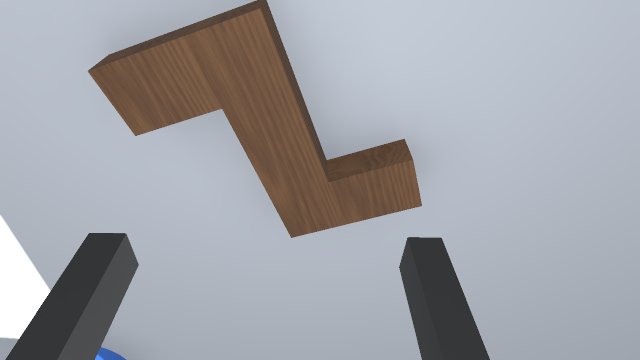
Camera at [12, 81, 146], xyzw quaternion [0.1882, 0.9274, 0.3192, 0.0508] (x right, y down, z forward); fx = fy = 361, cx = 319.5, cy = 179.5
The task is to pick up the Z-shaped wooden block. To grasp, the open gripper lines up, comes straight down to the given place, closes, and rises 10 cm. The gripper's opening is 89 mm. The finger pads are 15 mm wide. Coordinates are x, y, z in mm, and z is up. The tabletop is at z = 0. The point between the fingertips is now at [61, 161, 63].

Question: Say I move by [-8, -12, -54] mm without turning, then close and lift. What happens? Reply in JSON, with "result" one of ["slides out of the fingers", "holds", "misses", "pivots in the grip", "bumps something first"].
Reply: {"result": "bumps something first"}
